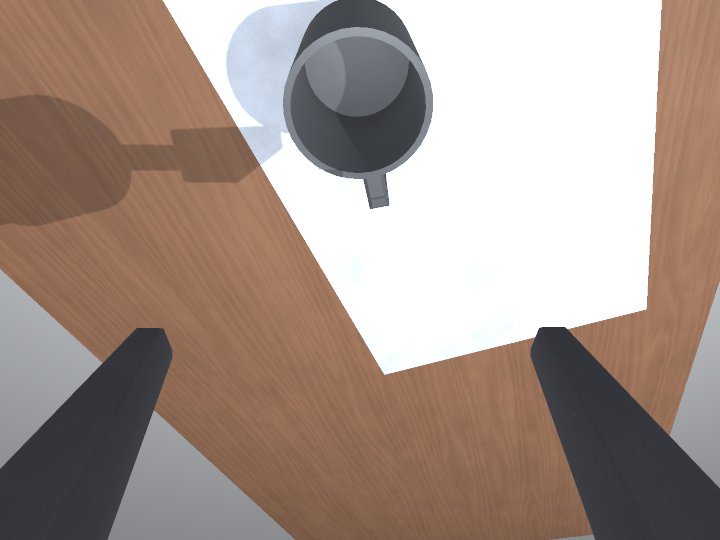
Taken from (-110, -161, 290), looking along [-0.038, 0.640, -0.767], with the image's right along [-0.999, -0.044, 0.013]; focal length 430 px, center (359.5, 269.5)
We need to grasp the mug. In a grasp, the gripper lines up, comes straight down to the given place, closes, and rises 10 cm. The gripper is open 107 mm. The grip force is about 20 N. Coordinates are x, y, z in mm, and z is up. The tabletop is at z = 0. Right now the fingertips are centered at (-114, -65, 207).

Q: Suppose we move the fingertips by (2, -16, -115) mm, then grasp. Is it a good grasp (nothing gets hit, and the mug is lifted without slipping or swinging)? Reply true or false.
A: false

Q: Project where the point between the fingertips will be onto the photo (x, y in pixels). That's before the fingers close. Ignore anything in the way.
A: (348, 130)

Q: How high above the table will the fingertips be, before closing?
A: 92 mm

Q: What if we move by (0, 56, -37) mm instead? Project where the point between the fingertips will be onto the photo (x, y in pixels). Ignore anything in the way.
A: (348, 358)

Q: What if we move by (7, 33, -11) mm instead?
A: (330, 376)
